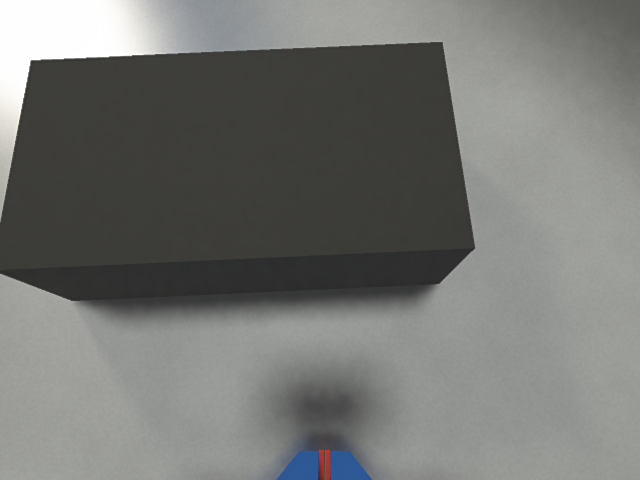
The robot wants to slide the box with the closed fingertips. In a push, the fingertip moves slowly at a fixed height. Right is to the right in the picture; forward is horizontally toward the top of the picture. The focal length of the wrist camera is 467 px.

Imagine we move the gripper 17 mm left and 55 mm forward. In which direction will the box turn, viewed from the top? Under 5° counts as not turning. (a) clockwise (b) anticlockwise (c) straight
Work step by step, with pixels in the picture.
The push goes from (324, 458) to (257, 220).
In the picture, it goes mostly up.
The center of mass is at (247, 178).
The push's line passes through the center of mass.
Pushing up, through the center of mass, slides it with almost no turn.
Answer: c

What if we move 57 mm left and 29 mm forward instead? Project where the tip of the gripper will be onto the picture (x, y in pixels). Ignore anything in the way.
(83, 321)

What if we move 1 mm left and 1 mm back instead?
(318, 464)

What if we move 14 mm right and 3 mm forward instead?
(390, 441)
